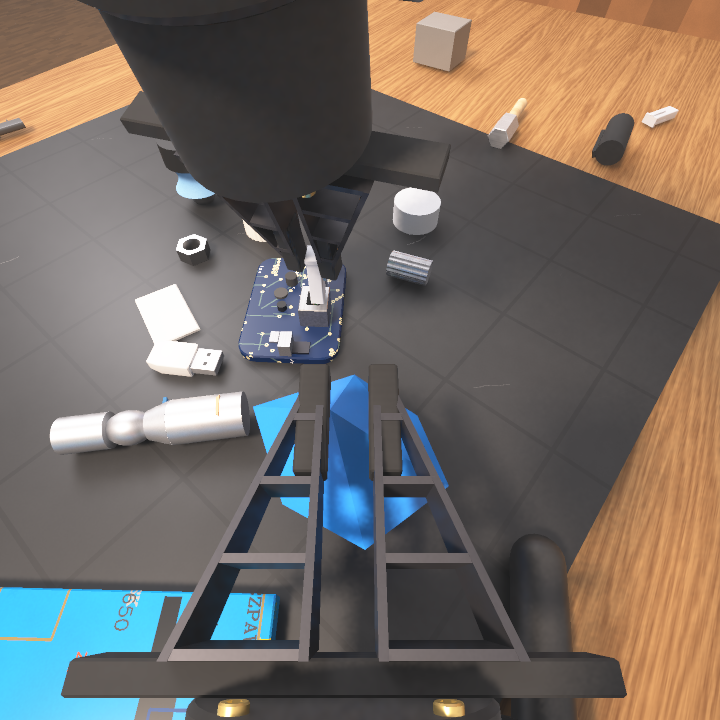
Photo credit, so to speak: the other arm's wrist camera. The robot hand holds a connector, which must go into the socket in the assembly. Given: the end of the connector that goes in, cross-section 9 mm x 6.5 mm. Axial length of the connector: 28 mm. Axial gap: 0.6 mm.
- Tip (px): [318, 297]
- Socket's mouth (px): [314, 298]
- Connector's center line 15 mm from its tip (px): [316, 275]
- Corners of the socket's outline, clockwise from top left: [308, 290], [322, 291], [320, 305], [305, 304]
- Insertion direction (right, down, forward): [0.00, 0.58, 0.82]
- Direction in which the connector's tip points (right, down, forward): [0.00, 0.58, 0.82]
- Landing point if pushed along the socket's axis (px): [318, 298]
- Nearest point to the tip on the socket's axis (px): [314, 297]
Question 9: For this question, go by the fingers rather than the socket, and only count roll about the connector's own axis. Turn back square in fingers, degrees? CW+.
+14.6°
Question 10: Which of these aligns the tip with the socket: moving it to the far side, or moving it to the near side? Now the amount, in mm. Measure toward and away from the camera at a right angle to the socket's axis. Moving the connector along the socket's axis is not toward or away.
Far side, 0.6 mm
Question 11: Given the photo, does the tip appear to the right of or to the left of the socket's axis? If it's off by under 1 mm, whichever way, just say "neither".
Right
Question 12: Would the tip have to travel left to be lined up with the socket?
Yes
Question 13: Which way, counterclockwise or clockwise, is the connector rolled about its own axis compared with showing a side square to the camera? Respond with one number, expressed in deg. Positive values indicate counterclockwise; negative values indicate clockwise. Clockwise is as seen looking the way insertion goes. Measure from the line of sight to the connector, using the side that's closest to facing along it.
-11.3
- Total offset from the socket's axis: 2.3 mm
